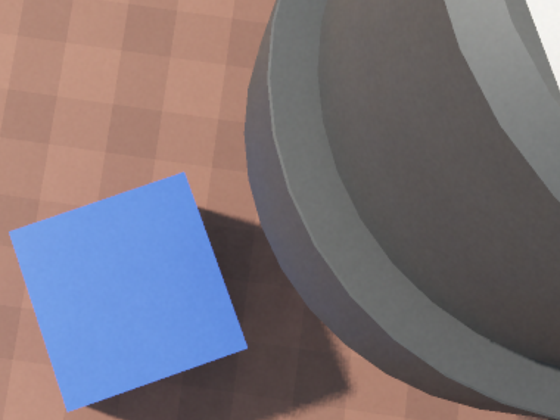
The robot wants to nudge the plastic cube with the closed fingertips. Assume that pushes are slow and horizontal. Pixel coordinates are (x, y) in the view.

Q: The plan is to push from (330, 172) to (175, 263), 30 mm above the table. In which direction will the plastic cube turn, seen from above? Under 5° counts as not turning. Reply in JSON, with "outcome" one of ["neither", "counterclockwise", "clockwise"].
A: {"outcome": "neither"}
